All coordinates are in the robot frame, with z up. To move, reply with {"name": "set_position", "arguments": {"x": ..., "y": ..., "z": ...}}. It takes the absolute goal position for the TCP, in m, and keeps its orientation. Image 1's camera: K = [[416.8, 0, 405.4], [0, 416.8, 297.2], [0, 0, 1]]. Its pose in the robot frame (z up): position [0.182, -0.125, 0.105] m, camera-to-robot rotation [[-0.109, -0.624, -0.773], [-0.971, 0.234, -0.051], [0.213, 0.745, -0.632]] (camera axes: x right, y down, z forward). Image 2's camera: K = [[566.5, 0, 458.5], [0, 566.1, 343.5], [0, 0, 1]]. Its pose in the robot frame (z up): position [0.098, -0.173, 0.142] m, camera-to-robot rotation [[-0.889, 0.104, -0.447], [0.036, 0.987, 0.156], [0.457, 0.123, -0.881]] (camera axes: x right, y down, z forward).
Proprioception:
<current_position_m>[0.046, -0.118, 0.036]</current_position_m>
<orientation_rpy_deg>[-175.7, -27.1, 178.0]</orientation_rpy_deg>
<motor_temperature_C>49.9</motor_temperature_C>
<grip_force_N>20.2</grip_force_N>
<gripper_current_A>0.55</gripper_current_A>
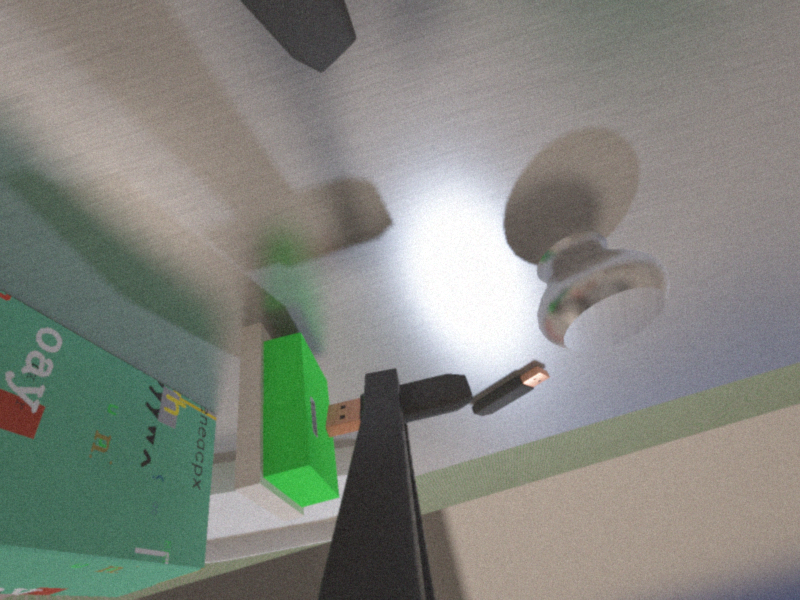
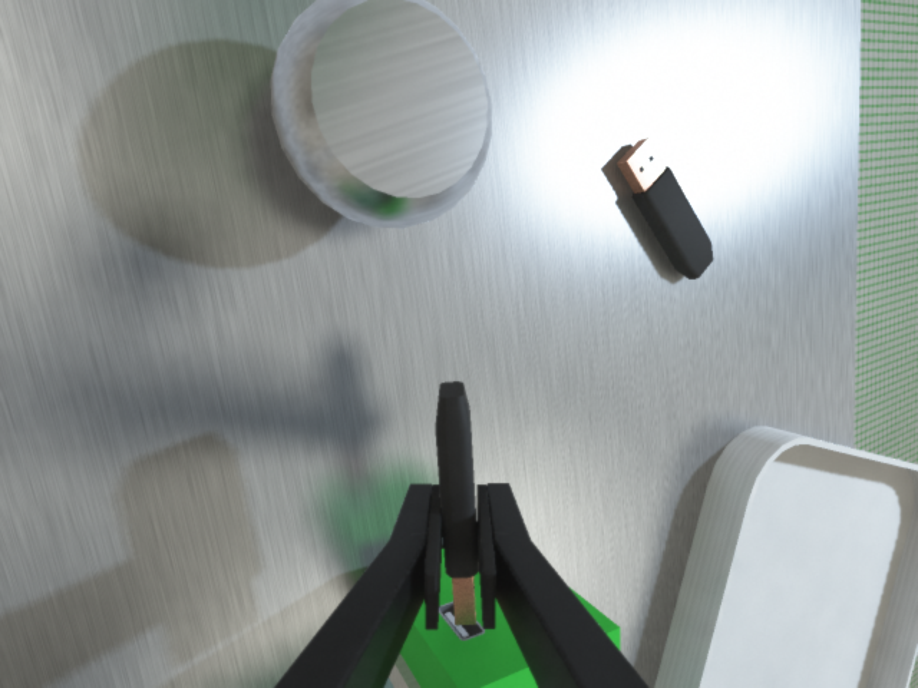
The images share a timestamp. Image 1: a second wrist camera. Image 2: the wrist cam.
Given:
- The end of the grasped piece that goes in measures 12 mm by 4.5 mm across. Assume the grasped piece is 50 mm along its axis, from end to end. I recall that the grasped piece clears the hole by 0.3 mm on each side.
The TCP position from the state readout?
[0.046, -0.118, 0.036]
